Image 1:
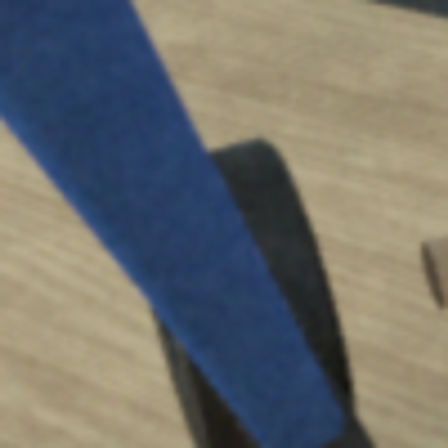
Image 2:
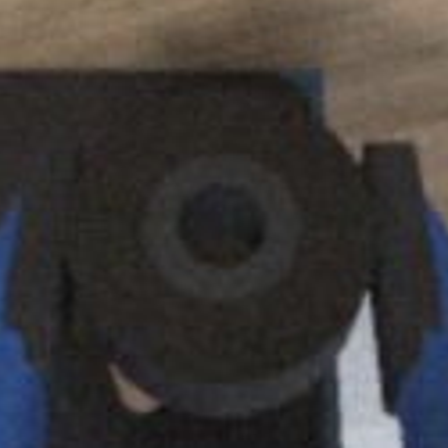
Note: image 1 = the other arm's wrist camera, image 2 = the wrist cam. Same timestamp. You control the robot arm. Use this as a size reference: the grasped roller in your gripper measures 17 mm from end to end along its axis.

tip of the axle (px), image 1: [432, 275]
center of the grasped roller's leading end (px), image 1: [309, 288]
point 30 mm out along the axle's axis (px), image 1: [168, 351]
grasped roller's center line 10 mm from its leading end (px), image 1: [225, 312]
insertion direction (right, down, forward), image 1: [0.93, -0.28, 0.23]
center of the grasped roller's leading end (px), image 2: [222, 273]
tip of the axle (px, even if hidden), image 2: [128, 326]
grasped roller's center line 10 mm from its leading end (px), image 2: [222, 246]
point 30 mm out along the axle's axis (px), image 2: [108, 249]
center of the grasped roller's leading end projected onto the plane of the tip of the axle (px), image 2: [222, 301]
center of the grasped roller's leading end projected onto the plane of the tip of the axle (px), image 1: [406, 260]
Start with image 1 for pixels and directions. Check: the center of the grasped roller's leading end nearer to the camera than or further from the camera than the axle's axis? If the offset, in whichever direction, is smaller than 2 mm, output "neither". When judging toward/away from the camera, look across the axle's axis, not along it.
further
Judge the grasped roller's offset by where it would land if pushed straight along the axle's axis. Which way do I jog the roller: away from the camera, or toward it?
toward
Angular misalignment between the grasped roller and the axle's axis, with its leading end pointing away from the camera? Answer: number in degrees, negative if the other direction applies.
0
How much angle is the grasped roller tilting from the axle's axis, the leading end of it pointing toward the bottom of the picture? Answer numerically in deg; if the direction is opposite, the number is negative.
0
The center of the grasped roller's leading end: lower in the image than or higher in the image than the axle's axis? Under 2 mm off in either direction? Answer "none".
higher
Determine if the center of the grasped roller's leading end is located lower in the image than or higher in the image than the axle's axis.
higher
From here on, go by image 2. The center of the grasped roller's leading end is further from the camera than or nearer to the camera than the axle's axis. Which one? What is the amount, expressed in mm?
1.6 mm further
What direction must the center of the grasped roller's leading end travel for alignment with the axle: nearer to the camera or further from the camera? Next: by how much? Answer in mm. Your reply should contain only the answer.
1.6 mm nearer
